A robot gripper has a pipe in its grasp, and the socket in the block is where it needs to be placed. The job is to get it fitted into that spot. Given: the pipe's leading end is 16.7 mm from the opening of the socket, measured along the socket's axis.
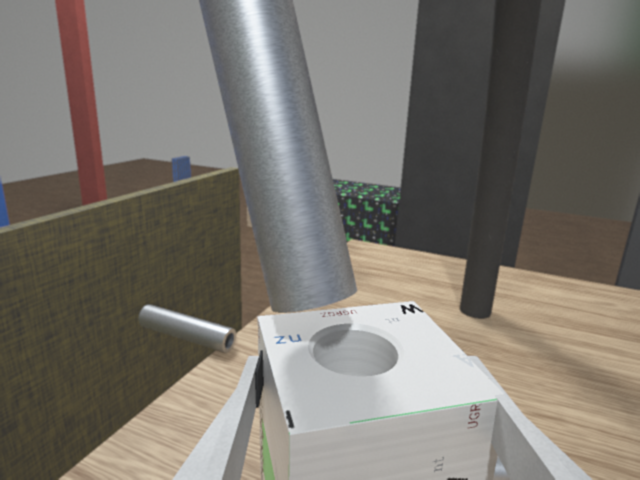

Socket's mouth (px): (355, 347)
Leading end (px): (314, 299)
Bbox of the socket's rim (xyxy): [313, 325, 398, 372]
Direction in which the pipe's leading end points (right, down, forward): [0.22, 0.97, 0.06]
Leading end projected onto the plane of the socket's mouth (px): (313, 346)
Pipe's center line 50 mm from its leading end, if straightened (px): (319, 134)

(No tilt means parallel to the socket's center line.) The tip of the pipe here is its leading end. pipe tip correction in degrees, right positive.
-15.2

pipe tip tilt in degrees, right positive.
15.2

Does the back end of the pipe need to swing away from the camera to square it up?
No

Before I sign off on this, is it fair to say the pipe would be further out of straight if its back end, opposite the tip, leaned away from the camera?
Yes
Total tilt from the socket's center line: 21.3 deg
